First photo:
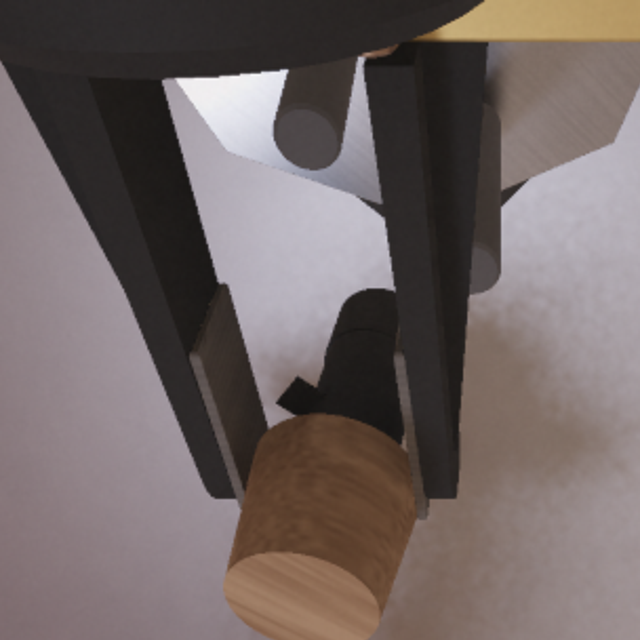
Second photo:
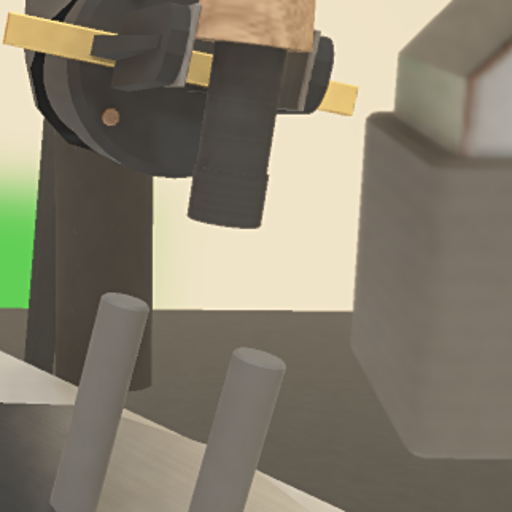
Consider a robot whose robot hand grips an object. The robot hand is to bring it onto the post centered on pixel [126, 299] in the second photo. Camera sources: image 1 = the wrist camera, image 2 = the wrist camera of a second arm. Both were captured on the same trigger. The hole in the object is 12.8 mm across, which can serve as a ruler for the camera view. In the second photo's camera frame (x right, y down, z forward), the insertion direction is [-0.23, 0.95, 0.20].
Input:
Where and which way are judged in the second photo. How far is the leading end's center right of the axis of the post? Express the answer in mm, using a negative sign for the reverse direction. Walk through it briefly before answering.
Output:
Leading end at (223,221), post at (126,299)
Gap along the axis ≈ 27.3 mm
Pushed straight on, it lands at (192,334)
Its miss has a component of 73.3 px right
Scale that way ≈ 4.16 px/mm
Offset = 73.3 / 4.16 = 17.6 mm
Final answer: 17.6
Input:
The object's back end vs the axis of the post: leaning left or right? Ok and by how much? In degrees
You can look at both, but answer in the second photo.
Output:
6° left
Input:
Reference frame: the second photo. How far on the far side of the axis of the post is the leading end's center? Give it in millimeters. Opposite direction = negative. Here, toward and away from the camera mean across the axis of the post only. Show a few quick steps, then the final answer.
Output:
The second photo: leading end at (223,221), post at (126,299)
The first photo: leading end at (385,328), post at (307,139)
Let g be the gap along the axis, d the offset away from the second photo's camera, and s the offset to the right in the second photo
s ≈ 17.6 mm
In the second photo it looks 22.7 mm out along the axis: 0.97 g + 0.23 d - 0.01 s = 22.7
In the first photo it looks 25.4 mm out along the axis: 0.49 g - 0.86 d - 0.14 s = 25.4
Solving: g = 27.5 mm, d = -16.7 mm
Final answer: -16.7
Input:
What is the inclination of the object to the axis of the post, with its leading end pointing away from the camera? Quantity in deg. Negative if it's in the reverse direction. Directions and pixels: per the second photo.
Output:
0
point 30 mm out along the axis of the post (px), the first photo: (285,235)
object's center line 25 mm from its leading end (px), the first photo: (358,418)
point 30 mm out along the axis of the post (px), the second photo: (155,183)
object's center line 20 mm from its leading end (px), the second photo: (237,134)
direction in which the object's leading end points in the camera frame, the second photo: [-0.13, 0.98, 0.18]
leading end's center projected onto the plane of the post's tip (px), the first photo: (394,240)
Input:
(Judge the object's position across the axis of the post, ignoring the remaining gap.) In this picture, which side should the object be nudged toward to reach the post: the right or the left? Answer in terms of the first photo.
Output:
It should be nudged toward the left.
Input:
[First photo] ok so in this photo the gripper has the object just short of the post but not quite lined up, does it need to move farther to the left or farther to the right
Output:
farther to the left
